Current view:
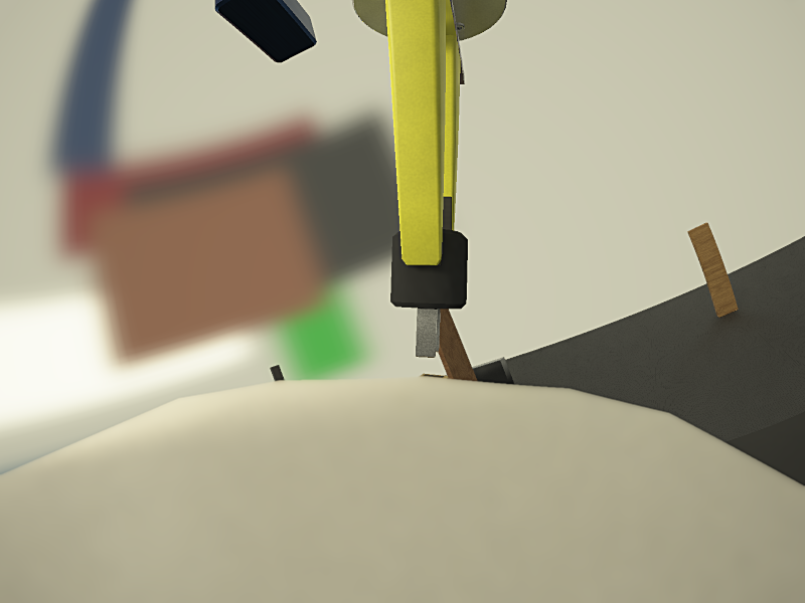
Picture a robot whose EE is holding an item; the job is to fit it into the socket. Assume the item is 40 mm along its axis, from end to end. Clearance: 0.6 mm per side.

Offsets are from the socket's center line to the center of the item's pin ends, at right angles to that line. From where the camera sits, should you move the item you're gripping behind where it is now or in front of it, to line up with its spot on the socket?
Behind
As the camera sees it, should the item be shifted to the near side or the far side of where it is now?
the far side
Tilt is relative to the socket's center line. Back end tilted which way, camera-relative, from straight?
Away from the camera.
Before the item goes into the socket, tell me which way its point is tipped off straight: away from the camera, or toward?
Toward
